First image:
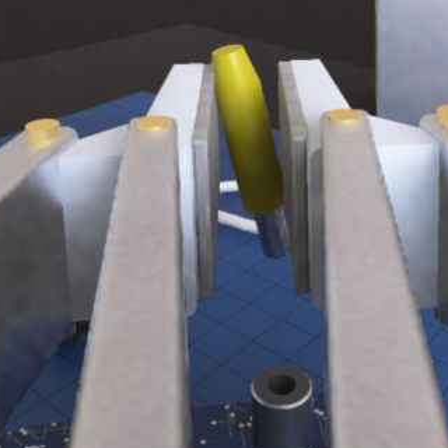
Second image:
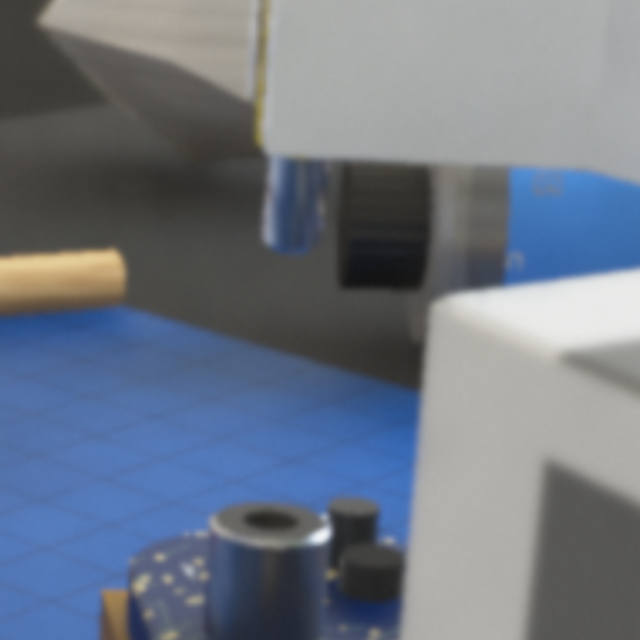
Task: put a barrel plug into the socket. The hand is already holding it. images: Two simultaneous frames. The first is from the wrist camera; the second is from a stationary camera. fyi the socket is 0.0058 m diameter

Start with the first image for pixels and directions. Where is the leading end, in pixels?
(278, 253)

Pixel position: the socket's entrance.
(281, 384)

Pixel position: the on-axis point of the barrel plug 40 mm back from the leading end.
(229, 57)

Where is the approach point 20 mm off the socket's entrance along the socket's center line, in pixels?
(279, 292)

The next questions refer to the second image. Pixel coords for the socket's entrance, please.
(270, 521)

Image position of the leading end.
(290, 244)

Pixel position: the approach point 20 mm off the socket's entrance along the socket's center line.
(284, 328)

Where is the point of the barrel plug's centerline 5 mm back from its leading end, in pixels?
(295, 197)

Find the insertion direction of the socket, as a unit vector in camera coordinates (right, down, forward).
[-0.04, 0.91, 0.41]

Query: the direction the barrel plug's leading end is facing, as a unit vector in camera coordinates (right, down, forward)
[-0.05, 0.81, 0.58]

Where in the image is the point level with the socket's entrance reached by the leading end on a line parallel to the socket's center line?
(271, 521)

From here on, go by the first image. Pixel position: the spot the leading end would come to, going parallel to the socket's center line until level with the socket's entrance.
(281, 384)

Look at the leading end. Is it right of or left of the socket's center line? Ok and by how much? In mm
right, 0.1 mm

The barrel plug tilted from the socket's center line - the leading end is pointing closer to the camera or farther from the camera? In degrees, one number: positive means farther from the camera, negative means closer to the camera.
1

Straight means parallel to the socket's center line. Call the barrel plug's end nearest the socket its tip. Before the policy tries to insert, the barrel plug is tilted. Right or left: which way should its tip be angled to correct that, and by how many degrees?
Left, 11 degrees
